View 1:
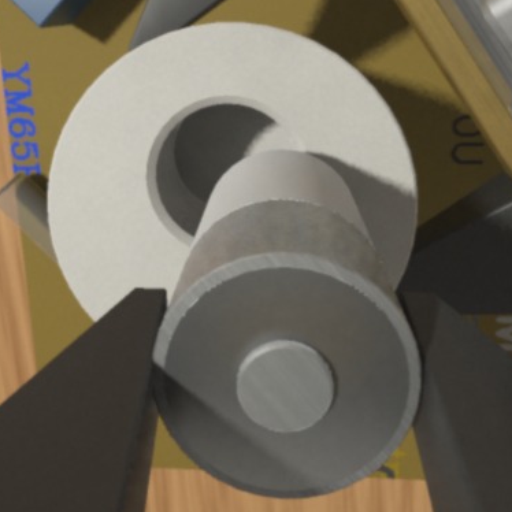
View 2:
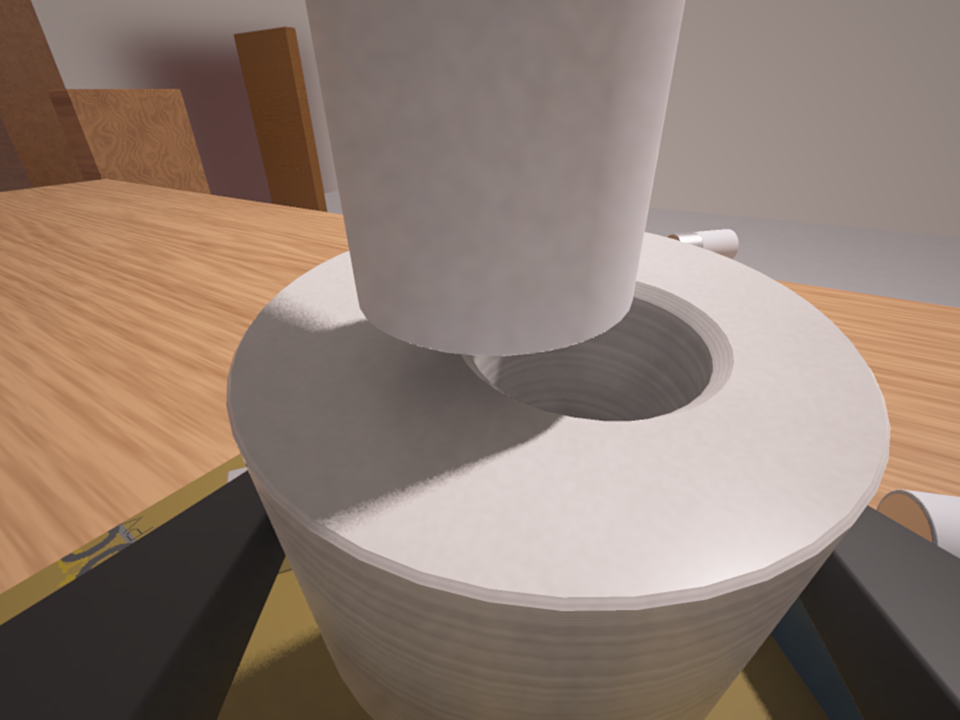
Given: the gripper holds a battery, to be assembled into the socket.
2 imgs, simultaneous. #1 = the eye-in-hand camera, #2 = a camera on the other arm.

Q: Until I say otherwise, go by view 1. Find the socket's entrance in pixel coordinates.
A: [227, 177]

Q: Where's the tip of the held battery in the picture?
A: [281, 222]

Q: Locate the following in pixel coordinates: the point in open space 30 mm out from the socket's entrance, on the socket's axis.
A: [218, 221]

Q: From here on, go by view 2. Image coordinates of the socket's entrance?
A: [588, 329]

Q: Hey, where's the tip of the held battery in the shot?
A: [493, 287]

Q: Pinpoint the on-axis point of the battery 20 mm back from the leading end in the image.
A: [493, 39]

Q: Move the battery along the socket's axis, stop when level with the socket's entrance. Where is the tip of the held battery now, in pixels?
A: [493, 348]

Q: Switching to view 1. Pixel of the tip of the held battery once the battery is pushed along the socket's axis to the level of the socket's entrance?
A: [279, 212]

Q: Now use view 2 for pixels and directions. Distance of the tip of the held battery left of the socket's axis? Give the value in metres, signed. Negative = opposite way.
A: +0.0102

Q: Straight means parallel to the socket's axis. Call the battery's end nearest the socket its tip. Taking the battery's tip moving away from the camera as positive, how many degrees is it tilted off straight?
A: -2.8°

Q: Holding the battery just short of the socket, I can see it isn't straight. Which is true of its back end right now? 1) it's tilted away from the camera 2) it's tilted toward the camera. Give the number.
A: 1

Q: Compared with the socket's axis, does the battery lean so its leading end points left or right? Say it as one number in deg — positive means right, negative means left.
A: +1.0

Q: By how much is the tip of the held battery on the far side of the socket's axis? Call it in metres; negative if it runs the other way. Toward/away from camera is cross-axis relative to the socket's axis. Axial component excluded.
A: -0.0053

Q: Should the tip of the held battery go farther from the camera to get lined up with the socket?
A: yes
